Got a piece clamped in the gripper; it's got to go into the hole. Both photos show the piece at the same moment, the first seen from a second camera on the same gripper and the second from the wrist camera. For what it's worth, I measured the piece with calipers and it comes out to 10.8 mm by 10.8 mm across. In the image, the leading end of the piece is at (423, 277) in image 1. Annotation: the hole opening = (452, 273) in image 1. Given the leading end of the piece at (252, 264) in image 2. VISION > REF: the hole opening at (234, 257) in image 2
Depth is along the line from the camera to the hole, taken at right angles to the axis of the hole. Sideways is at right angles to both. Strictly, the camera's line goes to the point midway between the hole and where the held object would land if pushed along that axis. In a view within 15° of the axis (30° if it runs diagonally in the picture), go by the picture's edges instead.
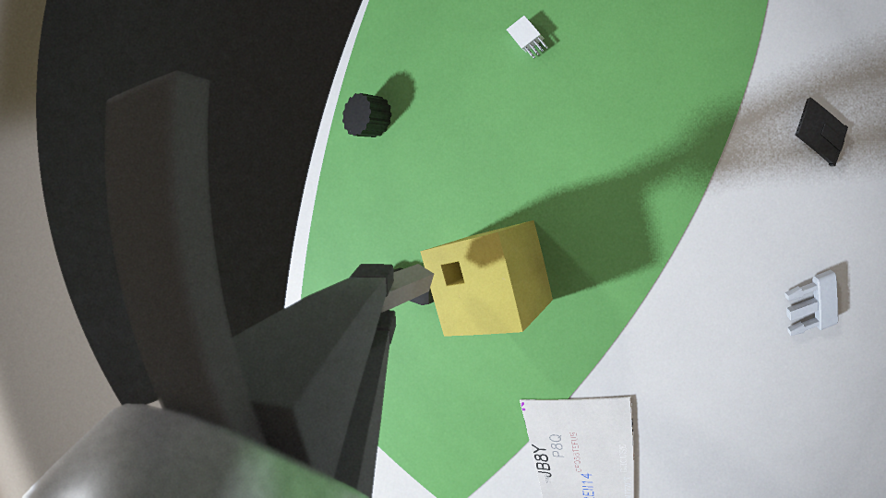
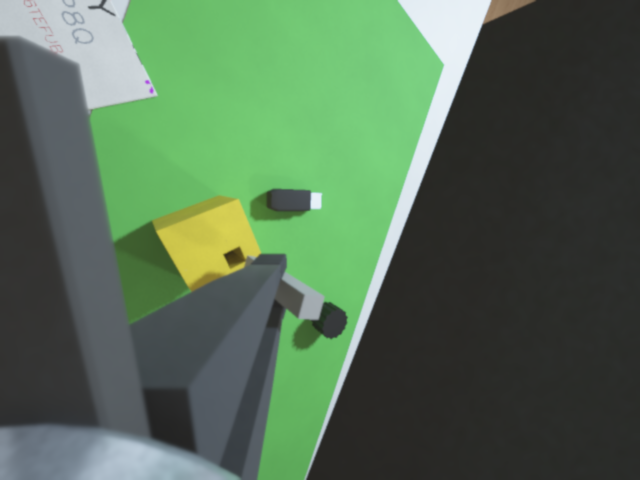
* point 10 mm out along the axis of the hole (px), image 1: (442, 278)
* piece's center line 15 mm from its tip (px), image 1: (404, 285)
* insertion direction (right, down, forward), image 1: [0.57, -0.19, 0.80]
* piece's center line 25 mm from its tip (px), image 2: (268, 275)
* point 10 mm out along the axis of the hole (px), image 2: (239, 261)
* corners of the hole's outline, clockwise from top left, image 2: (222, 254), (239, 246), (246, 261), (230, 269)
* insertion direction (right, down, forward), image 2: [-0.57, -0.19, 0.80]
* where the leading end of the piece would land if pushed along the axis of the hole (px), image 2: (244, 258)
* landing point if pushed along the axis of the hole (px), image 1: (442, 269)

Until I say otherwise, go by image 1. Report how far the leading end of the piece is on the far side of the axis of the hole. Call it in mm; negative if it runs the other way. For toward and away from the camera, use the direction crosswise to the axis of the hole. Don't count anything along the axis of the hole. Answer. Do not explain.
5.0

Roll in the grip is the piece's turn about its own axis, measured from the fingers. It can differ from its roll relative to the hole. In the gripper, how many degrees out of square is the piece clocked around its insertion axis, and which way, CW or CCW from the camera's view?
19° CW

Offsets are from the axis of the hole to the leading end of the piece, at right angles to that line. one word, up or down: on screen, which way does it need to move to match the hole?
down
